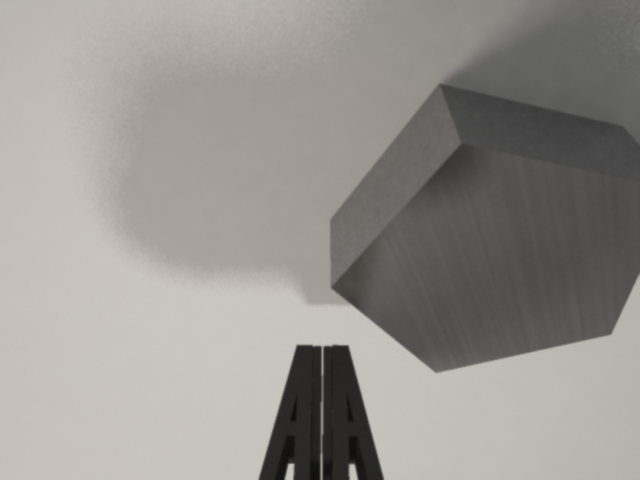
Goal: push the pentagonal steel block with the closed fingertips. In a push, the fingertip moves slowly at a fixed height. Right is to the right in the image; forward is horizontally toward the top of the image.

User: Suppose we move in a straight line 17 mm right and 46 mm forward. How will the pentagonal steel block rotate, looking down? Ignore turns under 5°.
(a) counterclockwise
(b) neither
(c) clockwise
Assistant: c

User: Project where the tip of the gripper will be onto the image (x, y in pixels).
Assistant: (404, 224)

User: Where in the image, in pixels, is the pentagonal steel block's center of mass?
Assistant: (486, 242)

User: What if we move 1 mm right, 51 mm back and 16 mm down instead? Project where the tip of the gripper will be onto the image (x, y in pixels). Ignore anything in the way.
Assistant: (326, 404)

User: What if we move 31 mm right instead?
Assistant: (438, 358)
